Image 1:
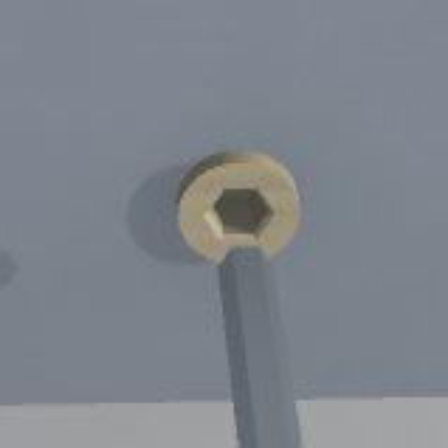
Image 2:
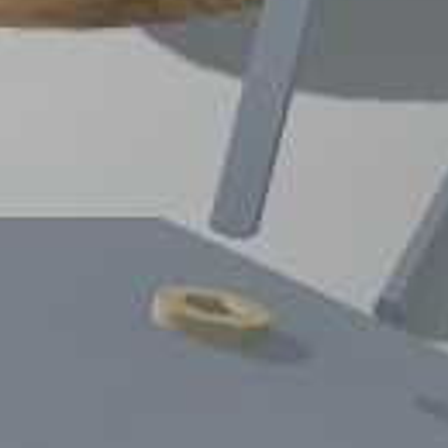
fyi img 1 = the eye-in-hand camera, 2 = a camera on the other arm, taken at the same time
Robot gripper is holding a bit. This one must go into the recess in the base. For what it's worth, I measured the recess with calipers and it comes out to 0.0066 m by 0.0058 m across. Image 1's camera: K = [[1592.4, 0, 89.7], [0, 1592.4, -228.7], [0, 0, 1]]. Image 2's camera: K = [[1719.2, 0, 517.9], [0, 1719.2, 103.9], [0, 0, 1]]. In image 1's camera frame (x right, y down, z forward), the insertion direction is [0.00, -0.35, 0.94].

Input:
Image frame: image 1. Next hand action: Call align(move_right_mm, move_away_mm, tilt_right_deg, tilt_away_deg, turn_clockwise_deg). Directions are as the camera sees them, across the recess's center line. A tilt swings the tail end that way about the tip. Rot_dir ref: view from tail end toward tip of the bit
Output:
align(0.1, 0.2, 0, 0, 0)
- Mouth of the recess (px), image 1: [239, 214]
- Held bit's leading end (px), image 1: [245, 264]
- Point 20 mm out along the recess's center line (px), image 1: [257, 341]
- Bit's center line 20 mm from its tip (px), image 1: [264, 404]
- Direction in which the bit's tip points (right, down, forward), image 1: [0.00, -0.35, 0.94]
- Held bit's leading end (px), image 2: [232, 232]
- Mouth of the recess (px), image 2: [214, 305]
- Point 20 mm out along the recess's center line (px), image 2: [256, 136]
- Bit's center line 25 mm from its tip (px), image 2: [286, 17]
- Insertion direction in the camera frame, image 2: [-0.25, 0.96, 0.11]
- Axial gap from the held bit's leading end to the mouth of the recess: 8.7 mm
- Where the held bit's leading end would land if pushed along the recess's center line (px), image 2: [214, 305]
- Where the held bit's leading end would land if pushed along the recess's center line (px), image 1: [237, 213]
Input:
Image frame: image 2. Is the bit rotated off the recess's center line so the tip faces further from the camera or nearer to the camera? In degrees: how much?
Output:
0°
